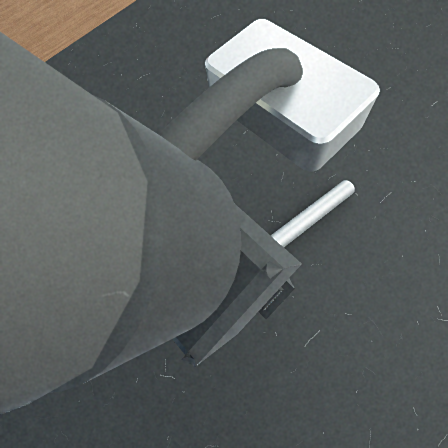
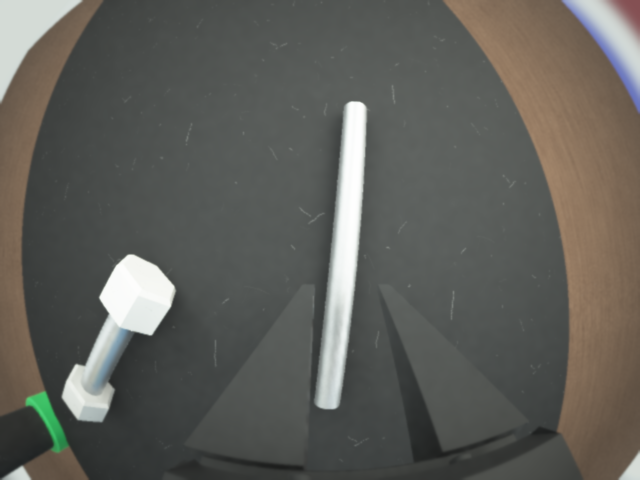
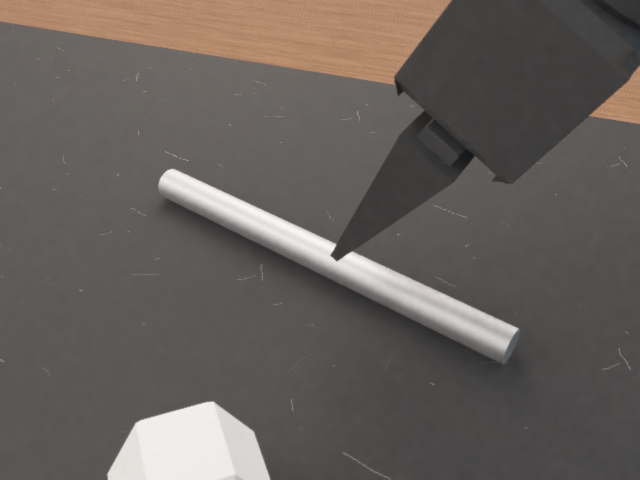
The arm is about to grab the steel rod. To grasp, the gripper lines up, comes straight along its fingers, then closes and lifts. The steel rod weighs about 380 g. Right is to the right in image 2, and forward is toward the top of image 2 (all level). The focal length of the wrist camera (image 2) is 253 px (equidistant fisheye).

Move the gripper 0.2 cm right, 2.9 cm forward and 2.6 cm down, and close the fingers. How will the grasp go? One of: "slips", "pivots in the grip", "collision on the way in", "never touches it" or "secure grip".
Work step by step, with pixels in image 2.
Open fingertips: [319, 239] and [371, 240]
Their height above the table: 0.6 cm
Way in: clear.
The fingers overlap it by 1.4 cm from their tips.
Width at the pads: 1.7 cm
Once gripped, the pads press on it about 5° from head-on.
Weight: about 380 g
Center of mass: [344, 249]
The pads can hold that.
Answer: secure grip

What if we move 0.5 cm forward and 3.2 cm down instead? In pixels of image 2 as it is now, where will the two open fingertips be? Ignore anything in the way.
[315, 275] and [367, 275]
